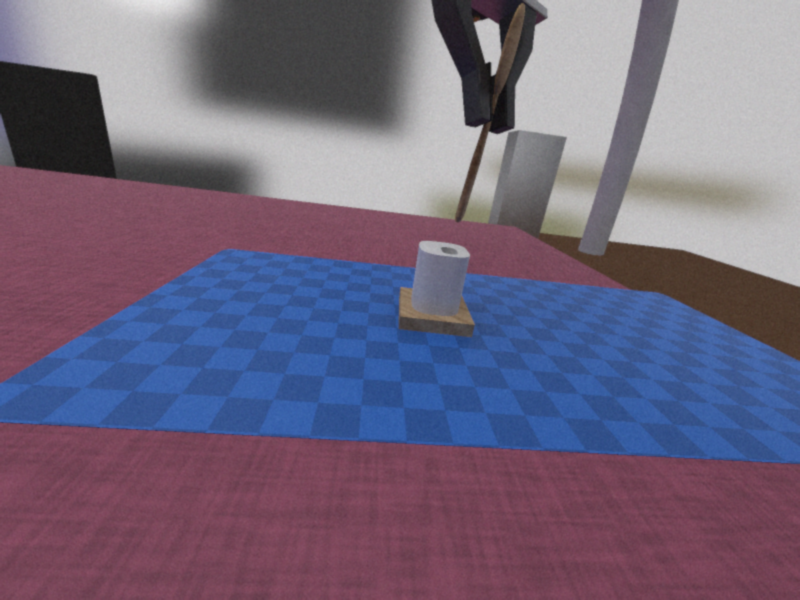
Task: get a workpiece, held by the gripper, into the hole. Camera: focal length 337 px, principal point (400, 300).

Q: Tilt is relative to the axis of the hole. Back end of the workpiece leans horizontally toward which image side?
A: Right
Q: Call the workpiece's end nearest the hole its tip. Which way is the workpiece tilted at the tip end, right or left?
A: Left
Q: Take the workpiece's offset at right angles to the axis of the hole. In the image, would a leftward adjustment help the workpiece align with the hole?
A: Yes
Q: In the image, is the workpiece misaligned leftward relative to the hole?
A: No
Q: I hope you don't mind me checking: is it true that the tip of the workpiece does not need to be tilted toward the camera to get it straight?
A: No
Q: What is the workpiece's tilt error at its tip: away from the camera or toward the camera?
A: The tip is off by 4° away from the camera.
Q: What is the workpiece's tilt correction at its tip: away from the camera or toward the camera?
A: The tip needs 4° toward the camera.
